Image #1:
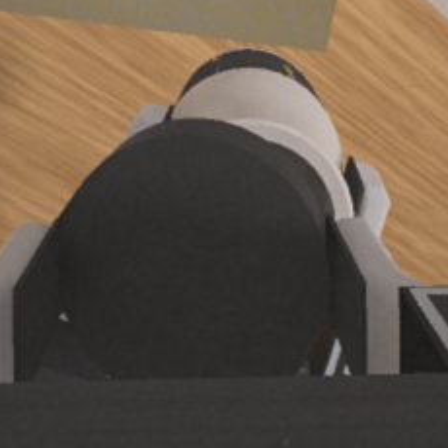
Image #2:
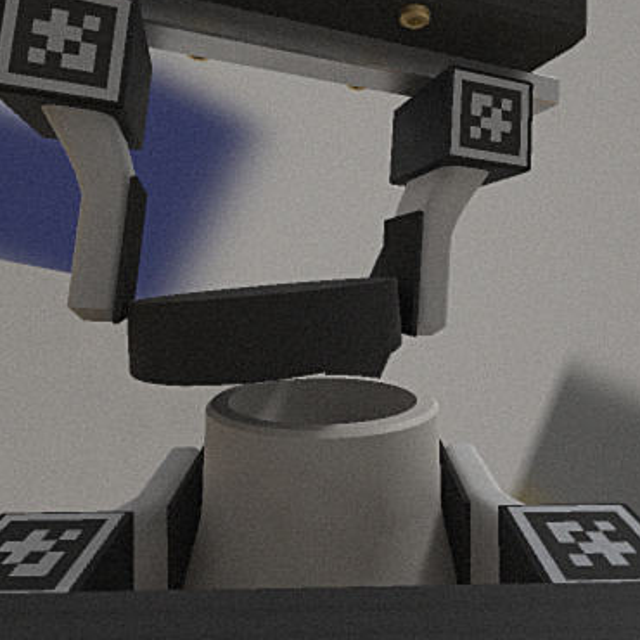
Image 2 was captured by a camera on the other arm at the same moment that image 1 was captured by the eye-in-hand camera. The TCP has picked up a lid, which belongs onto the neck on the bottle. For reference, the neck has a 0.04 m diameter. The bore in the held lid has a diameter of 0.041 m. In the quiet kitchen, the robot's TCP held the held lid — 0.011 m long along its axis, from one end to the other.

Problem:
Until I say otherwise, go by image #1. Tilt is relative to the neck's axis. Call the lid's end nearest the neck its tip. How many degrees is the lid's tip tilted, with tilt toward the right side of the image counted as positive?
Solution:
5.2°
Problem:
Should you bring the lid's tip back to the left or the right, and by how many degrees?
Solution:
The left, 5.2°
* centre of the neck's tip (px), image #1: [250, 222]
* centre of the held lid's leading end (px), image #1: [199, 241]
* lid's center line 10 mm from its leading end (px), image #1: [189, 270]
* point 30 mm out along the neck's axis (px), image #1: [252, 317]
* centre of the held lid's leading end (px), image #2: [271, 352]
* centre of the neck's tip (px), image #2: [323, 396]
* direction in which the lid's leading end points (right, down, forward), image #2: [0.08, 0.99, -0.08]
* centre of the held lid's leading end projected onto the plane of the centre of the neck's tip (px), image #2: [270, 400]
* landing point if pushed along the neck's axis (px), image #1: [202, 221]
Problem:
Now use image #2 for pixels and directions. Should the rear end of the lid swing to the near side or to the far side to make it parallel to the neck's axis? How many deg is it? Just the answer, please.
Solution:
far side, 0.8°
